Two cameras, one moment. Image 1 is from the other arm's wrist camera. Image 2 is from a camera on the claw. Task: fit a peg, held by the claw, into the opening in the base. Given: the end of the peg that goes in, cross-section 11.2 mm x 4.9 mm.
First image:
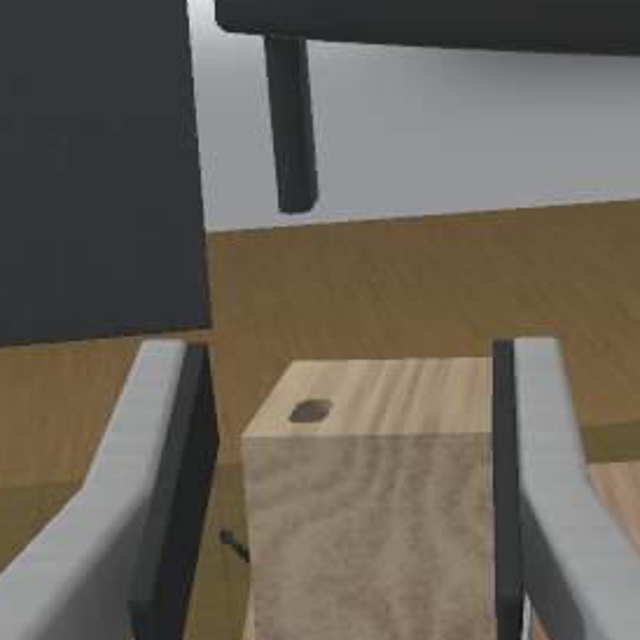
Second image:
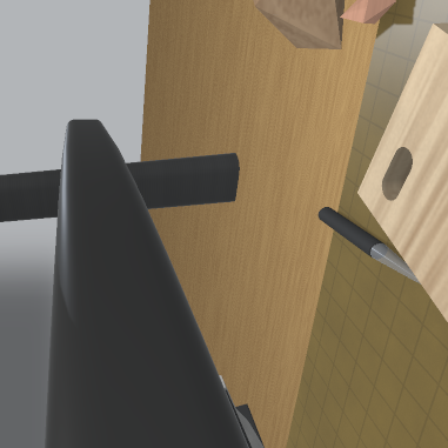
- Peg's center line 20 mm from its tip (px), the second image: (133,186)
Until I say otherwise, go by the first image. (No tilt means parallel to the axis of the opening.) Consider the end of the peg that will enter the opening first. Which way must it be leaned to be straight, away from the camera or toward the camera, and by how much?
Toward the camera, 6°
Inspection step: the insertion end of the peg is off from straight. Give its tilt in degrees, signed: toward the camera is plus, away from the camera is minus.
-6°
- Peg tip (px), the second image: (234,177)
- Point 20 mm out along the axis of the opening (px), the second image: (295,176)
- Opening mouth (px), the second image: (396,174)
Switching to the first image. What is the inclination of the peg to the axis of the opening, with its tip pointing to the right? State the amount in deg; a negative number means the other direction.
1
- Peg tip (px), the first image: (299,203)
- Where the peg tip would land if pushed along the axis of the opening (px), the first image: (312,410)
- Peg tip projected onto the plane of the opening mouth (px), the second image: (397,174)
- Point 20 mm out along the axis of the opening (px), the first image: (303,283)
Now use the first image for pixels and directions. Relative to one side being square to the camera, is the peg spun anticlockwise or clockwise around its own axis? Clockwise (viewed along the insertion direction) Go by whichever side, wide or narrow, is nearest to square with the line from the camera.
Clockwise
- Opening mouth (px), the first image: (311,410)
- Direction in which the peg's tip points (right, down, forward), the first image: [0.05, 0.96, 0.29]
